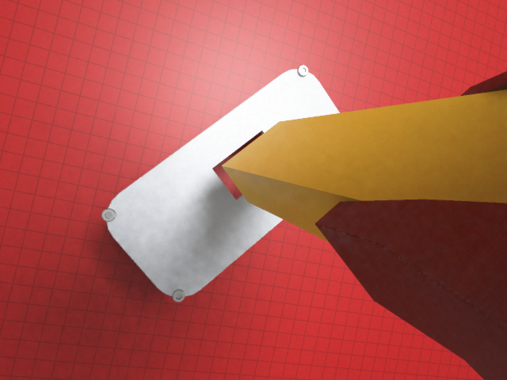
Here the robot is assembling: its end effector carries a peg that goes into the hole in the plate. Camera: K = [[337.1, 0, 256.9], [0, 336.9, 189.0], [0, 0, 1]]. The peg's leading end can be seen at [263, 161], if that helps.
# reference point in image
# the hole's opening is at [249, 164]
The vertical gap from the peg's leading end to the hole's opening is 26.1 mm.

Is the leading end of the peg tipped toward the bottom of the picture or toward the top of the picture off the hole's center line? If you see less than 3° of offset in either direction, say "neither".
Up

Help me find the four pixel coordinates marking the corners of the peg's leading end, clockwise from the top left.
[221, 165], [279, 121], [301, 157], [247, 201]

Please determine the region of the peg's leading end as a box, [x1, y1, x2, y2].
[221, 121, 301, 201]

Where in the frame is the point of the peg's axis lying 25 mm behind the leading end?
[287, 164]

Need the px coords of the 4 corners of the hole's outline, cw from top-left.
[211, 168], [262, 130], [284, 161], [236, 200]

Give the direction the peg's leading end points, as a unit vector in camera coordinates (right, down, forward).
[-0.35, -0.13, 0.93]

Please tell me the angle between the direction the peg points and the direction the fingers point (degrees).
13

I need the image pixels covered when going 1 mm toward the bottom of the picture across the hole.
1.9

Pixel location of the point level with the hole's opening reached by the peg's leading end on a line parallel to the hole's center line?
[249, 164]

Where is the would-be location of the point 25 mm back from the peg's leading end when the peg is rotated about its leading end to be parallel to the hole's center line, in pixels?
[281, 157]

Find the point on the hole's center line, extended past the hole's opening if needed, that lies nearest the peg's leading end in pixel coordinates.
[263, 161]
